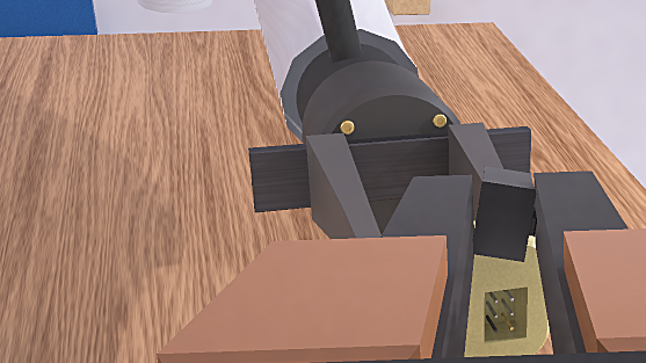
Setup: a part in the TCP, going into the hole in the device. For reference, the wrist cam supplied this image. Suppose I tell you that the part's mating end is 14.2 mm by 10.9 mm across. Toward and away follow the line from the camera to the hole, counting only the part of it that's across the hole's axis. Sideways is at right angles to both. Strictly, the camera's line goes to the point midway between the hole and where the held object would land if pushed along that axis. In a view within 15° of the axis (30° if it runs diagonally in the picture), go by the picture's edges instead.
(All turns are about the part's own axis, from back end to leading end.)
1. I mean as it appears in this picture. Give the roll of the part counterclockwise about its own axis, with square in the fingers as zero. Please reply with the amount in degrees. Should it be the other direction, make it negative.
-11
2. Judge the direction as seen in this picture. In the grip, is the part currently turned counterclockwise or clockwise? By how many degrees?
Clockwise, 11°
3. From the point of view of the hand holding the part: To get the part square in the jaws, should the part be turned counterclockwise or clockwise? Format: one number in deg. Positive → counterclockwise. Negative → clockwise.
+11
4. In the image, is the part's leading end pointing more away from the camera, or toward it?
Away
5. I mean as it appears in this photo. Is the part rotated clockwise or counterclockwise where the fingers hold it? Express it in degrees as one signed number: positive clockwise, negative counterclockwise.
+11
